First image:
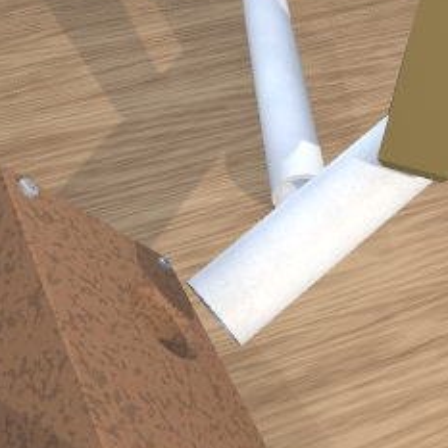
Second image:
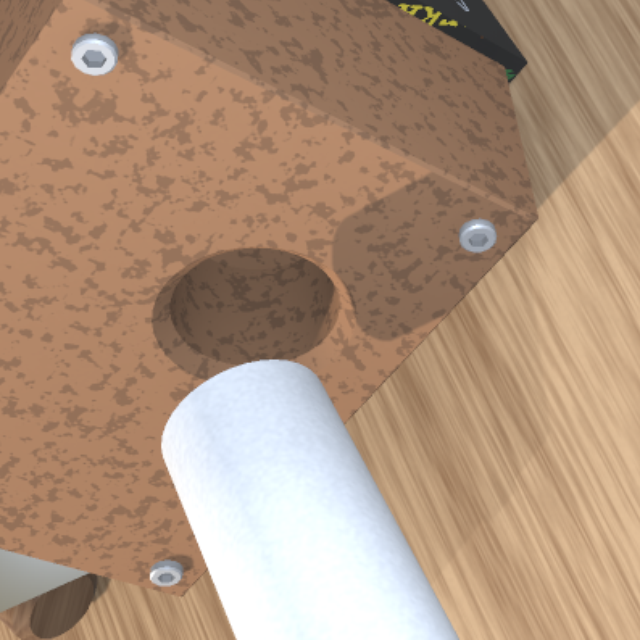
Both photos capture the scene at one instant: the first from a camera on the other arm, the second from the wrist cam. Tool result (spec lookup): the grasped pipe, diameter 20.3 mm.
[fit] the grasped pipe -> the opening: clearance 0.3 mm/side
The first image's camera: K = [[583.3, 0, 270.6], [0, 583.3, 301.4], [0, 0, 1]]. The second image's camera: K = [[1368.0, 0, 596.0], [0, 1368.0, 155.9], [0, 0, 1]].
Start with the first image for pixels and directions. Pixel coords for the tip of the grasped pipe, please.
(213, 314)
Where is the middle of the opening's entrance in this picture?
(165, 319)
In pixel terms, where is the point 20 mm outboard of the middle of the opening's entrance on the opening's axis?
(226, 269)
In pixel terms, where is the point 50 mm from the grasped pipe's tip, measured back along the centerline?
(365, 186)
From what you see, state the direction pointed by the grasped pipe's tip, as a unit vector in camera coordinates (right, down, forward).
[-0.75, 0.64, -0.13]
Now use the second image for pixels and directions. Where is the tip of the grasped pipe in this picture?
(245, 423)
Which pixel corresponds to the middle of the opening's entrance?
(255, 320)
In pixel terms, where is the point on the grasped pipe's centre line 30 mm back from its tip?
(337, 617)
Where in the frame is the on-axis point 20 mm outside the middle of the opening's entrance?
(254, 446)
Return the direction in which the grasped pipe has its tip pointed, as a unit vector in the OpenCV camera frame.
[-0.50, -0.56, 0.66]
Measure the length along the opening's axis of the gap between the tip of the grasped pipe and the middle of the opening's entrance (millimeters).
10.9 mm
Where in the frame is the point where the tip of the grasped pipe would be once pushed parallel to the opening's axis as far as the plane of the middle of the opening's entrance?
(246, 357)
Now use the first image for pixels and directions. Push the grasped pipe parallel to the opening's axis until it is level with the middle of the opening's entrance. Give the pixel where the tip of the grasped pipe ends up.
(180, 341)
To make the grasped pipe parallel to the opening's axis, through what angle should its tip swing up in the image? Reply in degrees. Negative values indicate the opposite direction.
1
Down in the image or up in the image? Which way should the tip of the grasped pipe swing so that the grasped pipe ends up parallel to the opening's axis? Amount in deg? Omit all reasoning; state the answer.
Up, 1 degree
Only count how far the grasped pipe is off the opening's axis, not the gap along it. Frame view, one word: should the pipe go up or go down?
up
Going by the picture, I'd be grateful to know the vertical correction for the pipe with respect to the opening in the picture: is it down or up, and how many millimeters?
Up, 6.5 mm
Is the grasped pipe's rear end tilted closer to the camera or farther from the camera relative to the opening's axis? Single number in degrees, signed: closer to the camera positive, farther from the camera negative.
-19
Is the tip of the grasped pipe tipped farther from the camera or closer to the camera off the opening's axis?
Closer
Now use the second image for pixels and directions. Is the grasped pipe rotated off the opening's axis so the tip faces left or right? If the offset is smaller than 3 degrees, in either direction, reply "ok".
Left
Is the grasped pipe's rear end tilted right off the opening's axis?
Yes
